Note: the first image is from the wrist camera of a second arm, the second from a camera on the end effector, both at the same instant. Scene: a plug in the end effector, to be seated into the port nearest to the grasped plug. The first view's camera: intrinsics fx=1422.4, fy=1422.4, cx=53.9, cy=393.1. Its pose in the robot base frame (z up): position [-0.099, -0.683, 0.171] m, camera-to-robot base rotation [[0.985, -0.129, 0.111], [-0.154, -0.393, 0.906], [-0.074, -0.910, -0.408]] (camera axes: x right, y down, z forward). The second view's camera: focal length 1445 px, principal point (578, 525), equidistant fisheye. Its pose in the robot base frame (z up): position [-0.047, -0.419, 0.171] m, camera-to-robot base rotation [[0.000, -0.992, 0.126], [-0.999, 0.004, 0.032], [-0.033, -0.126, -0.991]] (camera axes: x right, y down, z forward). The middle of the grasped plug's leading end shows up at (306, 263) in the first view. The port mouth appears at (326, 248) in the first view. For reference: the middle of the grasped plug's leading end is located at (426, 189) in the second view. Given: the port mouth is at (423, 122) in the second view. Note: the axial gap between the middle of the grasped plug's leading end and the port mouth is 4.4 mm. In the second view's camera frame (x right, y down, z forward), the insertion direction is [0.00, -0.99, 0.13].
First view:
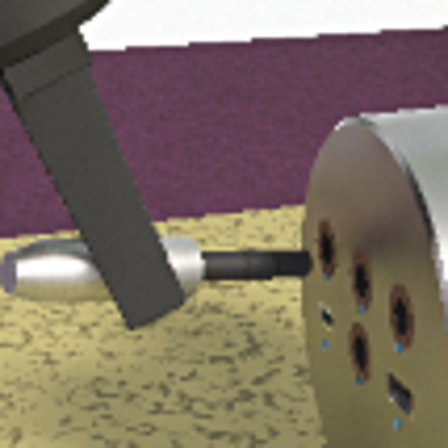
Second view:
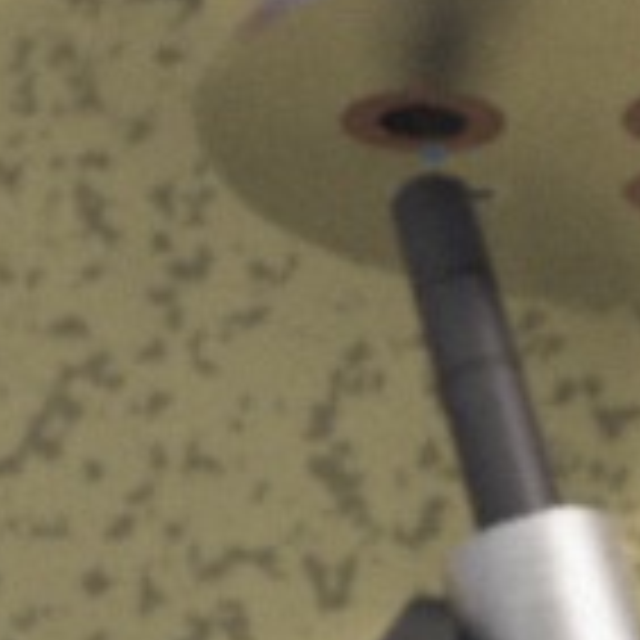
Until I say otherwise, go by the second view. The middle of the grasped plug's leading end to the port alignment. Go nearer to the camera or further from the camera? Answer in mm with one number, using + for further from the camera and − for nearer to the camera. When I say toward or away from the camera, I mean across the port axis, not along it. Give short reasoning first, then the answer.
The second view: tip at (426, 189), port at (423, 122)
The first view: tip at (306, 263), port at (326, 248)
Let g be the gap along the axis, d the offset away from the second view's camera, and s the offset to the right in the second view
s ≈ 0.5 mm
In the second view it looks 5.1 mm out along the axis: 0.92 g + 0.4 d = 5.1
In the first view it looks 2.6 mm across the axis (down is positive): 0.88 d + 0.47 s = 2.6
Solving: g = 4.4 mm, d = 2.7 mm
Final answer: -2.7

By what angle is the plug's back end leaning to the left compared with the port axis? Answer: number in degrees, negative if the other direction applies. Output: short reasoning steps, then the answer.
Tip at (426, 189)
30 mm back along its center line: (528, 547)
If it were straight, that would be at (418, 579)
The difference has a component of 106.1 px to the right
At about 14.22 px/mm, that's 106.1 / 14.22 = 7.5 mm
Its back end leans asin(7.5 / 30) = 14° that way, so its tip points to the left
Final answer: -14

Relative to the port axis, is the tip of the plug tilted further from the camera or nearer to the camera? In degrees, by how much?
13 degrees further

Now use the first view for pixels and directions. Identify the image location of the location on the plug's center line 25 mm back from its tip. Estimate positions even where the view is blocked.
(207, 266)

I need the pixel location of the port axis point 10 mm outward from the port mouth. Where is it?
(281, 253)

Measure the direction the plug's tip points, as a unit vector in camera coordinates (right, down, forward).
[0.90, -0.07, 0.43]

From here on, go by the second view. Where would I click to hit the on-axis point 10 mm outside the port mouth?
(418, 246)

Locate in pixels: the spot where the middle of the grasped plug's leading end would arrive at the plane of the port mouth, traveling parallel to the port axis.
(428, 136)

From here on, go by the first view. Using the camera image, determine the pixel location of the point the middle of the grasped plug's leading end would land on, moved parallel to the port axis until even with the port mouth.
(326, 260)
